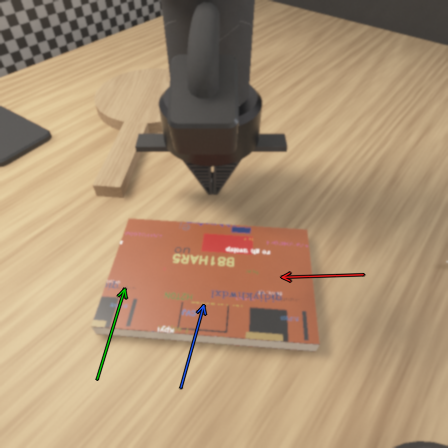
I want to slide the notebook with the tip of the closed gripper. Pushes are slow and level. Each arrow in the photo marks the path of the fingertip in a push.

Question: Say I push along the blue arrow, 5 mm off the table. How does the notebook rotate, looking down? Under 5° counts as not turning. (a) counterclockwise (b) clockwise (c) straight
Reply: c
